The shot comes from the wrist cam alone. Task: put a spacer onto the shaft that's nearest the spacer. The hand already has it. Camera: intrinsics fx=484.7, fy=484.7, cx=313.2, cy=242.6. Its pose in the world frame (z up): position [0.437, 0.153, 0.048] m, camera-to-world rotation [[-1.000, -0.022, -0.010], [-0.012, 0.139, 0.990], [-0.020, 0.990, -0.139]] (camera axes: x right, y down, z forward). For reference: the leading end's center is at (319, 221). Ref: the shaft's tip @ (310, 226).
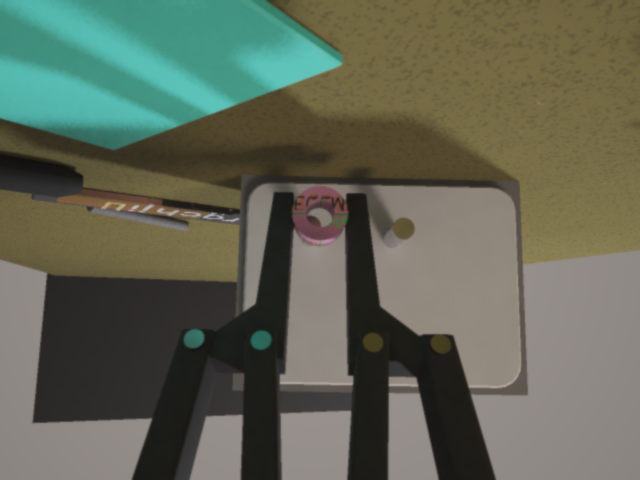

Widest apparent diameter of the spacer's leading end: 51 px
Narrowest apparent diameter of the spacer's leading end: 50 px
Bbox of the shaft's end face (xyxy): [299, 215, 321, 237]
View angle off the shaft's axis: 10.0 degrees

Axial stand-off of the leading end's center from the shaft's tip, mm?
Can't tell exactly when looking along the axis: about 0 to 9 mm. A side view would help.

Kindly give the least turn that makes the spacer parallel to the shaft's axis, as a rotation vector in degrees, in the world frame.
[0, 0, 0]

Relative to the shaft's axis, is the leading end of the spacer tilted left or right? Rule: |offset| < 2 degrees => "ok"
ok

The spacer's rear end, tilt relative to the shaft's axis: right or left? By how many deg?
0.0 degrees

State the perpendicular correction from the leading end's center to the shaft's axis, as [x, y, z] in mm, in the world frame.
[2.6, 0.0, 0.6]

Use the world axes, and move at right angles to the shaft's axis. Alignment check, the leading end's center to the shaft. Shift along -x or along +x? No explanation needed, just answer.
+x

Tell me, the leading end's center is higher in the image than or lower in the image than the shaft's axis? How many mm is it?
Higher, 1 mm
